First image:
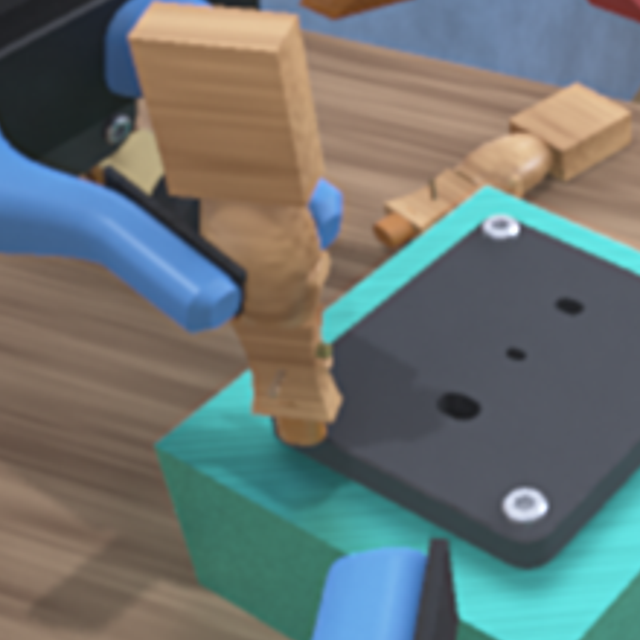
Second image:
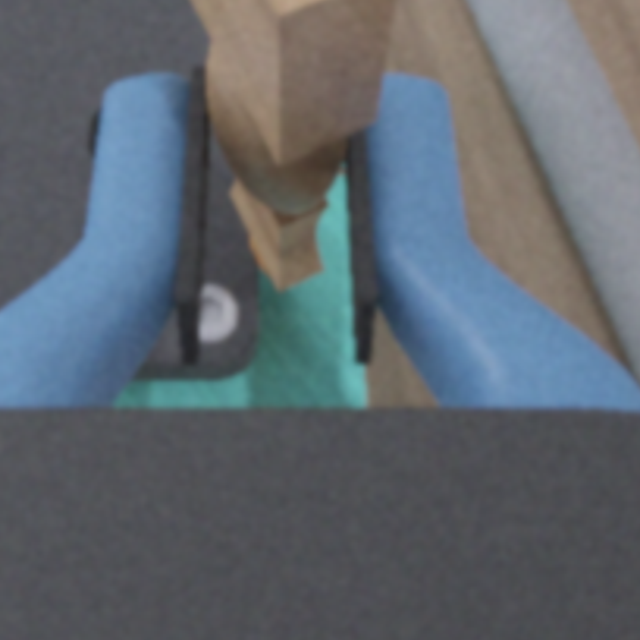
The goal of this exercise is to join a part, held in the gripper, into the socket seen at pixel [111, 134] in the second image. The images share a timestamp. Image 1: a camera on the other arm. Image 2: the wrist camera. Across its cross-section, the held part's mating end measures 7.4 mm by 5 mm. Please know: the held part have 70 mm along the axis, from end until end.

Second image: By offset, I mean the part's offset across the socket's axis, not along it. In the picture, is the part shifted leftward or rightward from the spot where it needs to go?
It's shifted rightward.
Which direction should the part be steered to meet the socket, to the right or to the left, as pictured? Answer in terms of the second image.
It should be steered to the left.
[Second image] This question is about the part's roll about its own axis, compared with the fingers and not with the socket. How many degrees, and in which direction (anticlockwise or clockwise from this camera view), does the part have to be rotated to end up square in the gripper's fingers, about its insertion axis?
26°, clockwise
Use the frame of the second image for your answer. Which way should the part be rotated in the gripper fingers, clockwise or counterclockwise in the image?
Clockwise
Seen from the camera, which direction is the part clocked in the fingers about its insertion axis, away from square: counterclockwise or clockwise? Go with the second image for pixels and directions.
counterclockwise
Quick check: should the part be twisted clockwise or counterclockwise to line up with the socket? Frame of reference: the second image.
clockwise
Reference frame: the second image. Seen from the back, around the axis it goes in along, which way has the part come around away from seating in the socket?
Counterclockwise
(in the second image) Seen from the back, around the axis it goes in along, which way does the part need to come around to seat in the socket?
Clockwise
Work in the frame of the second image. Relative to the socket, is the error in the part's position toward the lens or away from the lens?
Toward the lens
